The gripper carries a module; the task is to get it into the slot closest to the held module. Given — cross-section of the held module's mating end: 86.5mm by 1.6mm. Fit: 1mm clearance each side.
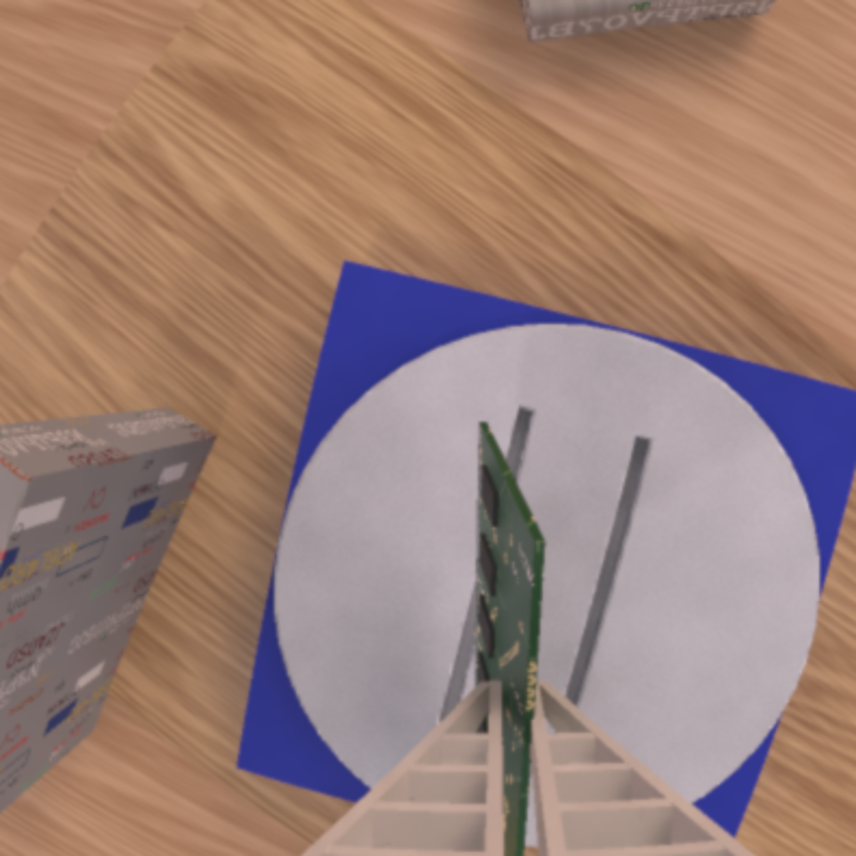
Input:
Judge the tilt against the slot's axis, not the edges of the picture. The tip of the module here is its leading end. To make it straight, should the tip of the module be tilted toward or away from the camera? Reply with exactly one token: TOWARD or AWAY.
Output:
AWAY
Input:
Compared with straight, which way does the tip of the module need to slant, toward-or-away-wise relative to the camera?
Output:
Away from the camera
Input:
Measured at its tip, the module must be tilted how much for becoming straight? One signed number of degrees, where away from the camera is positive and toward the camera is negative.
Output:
+16°
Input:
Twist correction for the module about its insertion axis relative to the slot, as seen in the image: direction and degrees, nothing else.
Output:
clockwise 14°
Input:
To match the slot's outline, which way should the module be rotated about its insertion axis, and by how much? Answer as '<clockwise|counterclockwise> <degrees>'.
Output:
clockwise 14
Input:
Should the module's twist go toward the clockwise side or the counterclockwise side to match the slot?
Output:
clockwise
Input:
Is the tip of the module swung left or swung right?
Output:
It's swung left.
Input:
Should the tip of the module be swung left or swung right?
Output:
It should be swung right.
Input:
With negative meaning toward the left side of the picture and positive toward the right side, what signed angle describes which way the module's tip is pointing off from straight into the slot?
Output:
-12°
